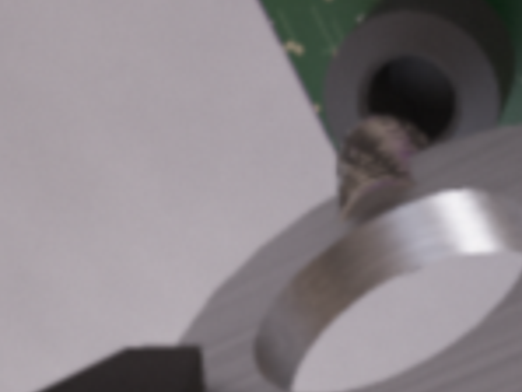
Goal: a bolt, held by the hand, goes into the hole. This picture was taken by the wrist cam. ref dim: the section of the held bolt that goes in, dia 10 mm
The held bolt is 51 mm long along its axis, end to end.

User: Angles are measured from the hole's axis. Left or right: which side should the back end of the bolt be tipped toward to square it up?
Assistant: Left
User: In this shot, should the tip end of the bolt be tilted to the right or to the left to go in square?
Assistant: It should be tilted to the right.
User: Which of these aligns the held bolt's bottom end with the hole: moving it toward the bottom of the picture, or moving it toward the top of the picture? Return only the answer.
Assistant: Up
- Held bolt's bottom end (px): (383, 160)
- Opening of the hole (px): (408, 105)
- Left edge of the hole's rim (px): (364, 99)
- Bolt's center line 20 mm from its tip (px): (394, 253)
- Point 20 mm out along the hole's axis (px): (360, 180)
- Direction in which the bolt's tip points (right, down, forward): [0.01, -0.61, 0.79]
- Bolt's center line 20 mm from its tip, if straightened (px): (326, 253)
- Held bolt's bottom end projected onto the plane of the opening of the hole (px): (407, 120)
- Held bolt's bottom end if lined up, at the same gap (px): (384, 144)
